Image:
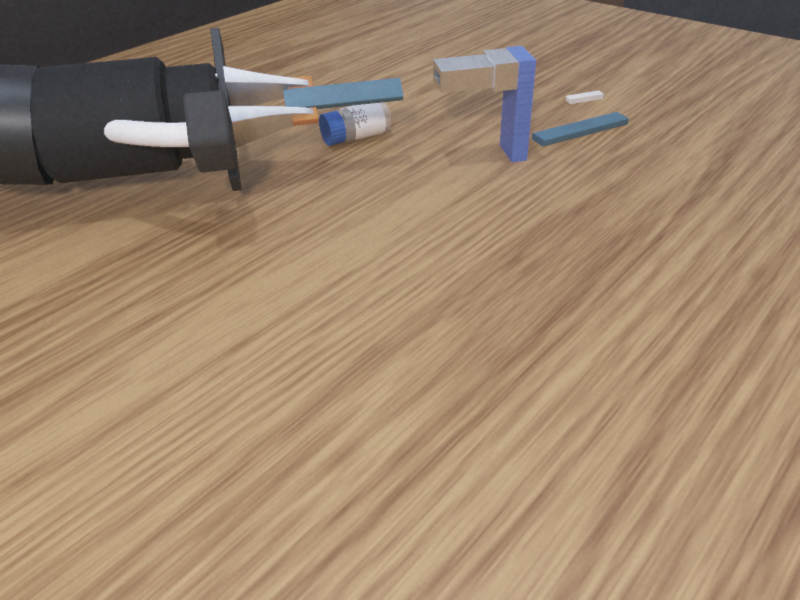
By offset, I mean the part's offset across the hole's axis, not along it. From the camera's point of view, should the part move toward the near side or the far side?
Toward the near side.
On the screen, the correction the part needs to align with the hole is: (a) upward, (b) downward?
(a) upward
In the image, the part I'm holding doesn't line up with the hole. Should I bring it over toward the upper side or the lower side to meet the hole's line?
upper
